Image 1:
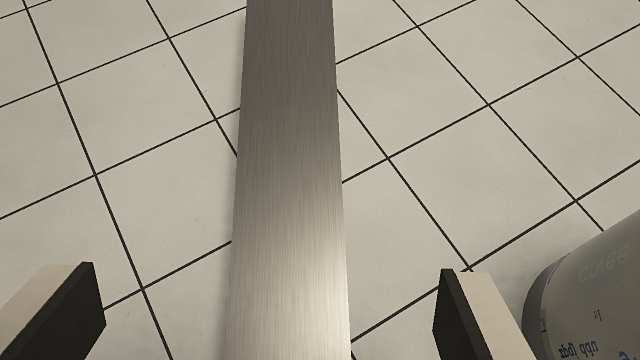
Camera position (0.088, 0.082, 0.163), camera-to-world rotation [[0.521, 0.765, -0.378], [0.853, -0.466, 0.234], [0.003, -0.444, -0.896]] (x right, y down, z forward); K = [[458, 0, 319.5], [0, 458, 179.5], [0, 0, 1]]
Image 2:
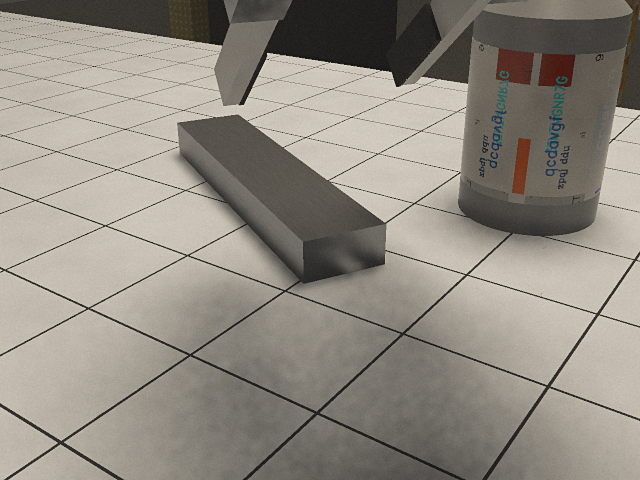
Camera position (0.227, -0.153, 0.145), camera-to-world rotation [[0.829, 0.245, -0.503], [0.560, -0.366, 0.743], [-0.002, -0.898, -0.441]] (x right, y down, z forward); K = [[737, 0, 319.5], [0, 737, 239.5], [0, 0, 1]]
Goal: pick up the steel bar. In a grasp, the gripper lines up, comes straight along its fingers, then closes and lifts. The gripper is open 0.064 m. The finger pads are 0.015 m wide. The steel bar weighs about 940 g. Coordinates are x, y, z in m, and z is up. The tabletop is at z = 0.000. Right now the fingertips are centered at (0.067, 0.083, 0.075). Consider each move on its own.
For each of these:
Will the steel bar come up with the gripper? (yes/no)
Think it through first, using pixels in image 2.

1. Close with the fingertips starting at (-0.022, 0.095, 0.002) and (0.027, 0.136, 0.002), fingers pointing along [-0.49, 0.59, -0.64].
Open fingertips: (187, 192) and (313, 187)
Their height above the table: 0.002 m
Way in: a finger hits the steel bar at (323, 179).
Answer: no

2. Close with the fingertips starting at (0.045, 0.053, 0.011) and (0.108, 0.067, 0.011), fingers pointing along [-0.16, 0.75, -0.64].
Open fingertips: (234, 240) and (383, 267)
Their height above the table: 0.011 m
Way in: clear.
The fingers overlap it by 0.008 m from their tips.
They meet a corner or a slope.
That's too steep for friction to hold.
Answer: no
